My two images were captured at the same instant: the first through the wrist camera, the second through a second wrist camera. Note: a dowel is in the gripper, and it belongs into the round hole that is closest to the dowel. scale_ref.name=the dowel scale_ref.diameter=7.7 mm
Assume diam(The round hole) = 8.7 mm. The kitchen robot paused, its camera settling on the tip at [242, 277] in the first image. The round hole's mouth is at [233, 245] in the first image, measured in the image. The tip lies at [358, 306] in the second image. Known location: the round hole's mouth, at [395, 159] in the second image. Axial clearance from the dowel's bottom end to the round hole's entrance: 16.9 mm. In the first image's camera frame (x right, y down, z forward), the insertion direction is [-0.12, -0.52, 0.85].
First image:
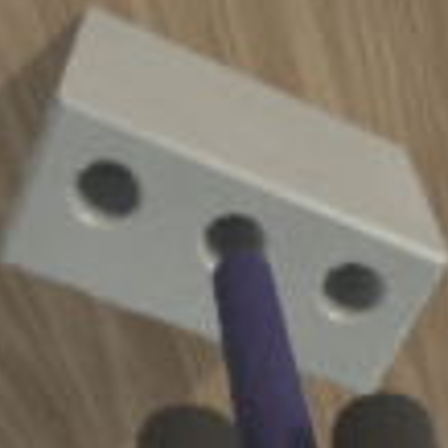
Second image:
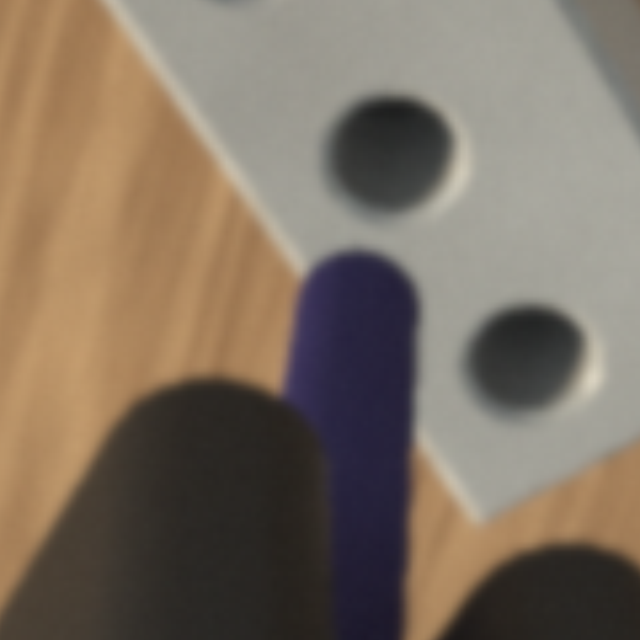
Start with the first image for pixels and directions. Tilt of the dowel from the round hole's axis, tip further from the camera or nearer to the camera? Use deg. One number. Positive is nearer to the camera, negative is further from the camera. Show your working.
If it were straight, the dowel would be seen about 27° from end-on
It's seen about 29° from end-on
Its back end leans 29 - 27 = 2° further from the camera, so its tip points nearer to the camera
Answer: 2
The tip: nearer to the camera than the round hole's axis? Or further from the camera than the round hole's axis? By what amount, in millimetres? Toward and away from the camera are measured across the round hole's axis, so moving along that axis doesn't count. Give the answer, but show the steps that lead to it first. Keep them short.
The first image: tip at [242, 277], round hole at [233, 245]
The second image: tip at [358, 306], round hole at [395, 159]
Let g be the gap along the axis, d the offset away from the first image's camera, and s the offset to the right in the first image
s ≈ 0.9 mm
In the first image it looks 4.1 mm out along the axis: 0.43 g + 0.9 d - 0.01 s = 4.1
In the second image it looks 9.0 mm out along the axis: 0.4 g - 0.75 d - 0.52 s = 9.0
Solving: g = 17.0 mm, d = -3.6 mm
Answer: nearer, 3.6 mm
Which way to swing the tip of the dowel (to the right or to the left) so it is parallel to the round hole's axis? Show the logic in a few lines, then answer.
Tip at [242, 277]
30 mm back along its center line: [270, 413]
If it were straight, that would be at [250, 409]
The difference has a component of 20.0 px to the right
At about 9.67 px/mm, that's 20.0 / 9.67 = 2.1 mm
Its back end leans asin(2.1 / 30) = 4° that way, so its tip points to the left
Answer: right
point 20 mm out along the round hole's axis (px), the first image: [236, 314]
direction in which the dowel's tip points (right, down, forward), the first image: [-0.19, -0.53, 0.83]
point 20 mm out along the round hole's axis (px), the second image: [401, 293]
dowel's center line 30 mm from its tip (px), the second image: [333, 550]
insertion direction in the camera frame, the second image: [-0.05, -0.48, 0.87]
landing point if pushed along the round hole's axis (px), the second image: [356, 192]
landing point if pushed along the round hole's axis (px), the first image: [238, 222]
